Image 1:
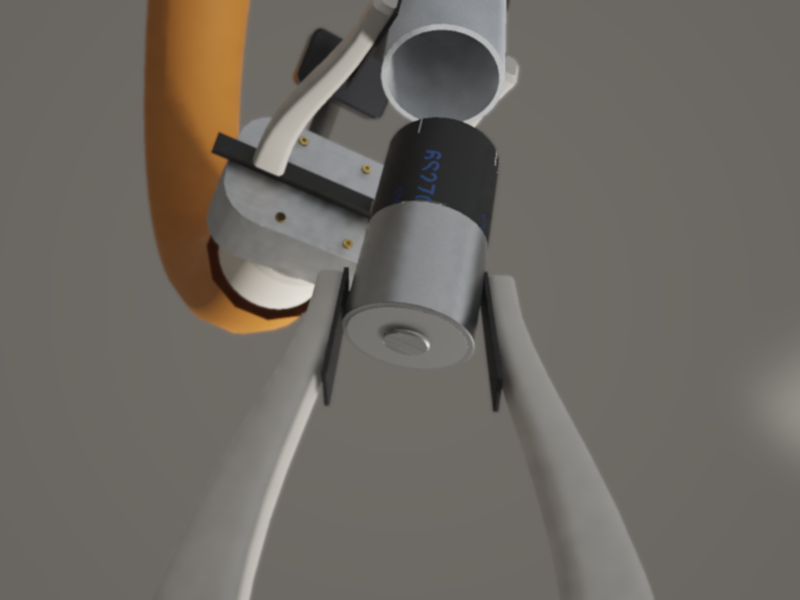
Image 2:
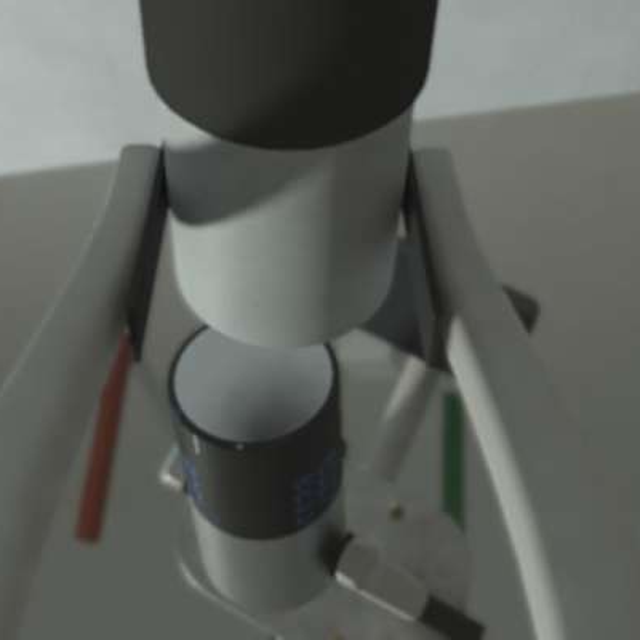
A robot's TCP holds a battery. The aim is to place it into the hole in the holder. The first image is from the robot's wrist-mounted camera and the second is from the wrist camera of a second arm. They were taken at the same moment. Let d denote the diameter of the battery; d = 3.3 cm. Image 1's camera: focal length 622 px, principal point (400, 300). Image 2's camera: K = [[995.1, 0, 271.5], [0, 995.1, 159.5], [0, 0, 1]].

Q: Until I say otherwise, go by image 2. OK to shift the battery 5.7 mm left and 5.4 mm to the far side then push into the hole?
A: Not yet. That move goes the wrong way. Tilt the battery's back end 3.7° left and 2.9° to the far side, pivoting on its tip. Shift the battery 5.7 mm right and 5.4 mm to the far side. Then slide it straight in.
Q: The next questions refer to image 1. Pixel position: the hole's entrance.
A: (442, 80)
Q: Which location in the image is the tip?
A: (443, 160)
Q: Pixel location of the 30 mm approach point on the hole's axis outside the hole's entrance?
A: (435, 149)
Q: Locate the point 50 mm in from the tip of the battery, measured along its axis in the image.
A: (414, 302)
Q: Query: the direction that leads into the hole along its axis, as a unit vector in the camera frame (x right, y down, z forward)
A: [0.10, -0.84, 0.54]
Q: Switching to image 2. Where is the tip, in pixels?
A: (253, 374)
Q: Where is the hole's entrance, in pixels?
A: (284, 259)
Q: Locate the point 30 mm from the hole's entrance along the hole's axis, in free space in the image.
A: (282, 362)
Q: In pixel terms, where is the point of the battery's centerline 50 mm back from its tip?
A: (270, 516)
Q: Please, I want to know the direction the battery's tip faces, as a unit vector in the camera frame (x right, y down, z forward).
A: [-0.06, -0.76, -0.64]
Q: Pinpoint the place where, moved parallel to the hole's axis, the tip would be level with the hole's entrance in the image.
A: (251, 284)
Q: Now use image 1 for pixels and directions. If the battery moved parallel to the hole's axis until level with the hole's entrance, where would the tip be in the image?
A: (448, 100)
